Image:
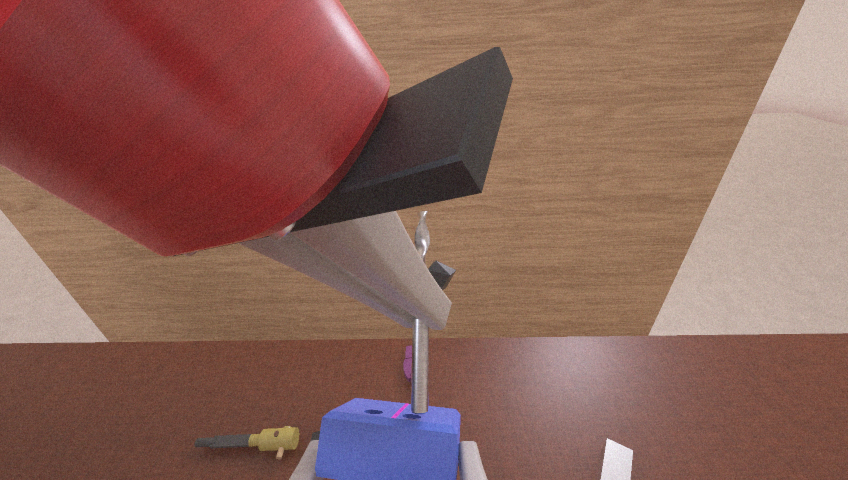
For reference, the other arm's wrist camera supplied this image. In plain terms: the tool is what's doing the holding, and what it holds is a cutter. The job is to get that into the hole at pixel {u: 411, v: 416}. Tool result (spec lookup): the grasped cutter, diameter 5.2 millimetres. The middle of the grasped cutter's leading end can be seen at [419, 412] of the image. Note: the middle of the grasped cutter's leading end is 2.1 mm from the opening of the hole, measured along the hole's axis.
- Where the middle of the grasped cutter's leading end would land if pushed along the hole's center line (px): [418, 420]
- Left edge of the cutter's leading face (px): [412, 412]
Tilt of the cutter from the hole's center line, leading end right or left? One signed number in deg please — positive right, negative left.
4
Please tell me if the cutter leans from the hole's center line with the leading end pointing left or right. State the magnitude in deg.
4° right
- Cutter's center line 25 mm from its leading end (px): [420, 324]
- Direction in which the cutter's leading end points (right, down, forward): [-0.01, 0.98, -0.18]
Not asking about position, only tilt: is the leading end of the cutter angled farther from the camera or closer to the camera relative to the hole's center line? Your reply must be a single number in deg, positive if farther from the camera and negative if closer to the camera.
5
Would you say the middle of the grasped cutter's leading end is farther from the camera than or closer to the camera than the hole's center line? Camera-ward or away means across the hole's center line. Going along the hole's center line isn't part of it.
Closer
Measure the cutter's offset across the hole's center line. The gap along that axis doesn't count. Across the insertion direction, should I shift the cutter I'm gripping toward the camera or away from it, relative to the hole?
I should shift it away from the camera.
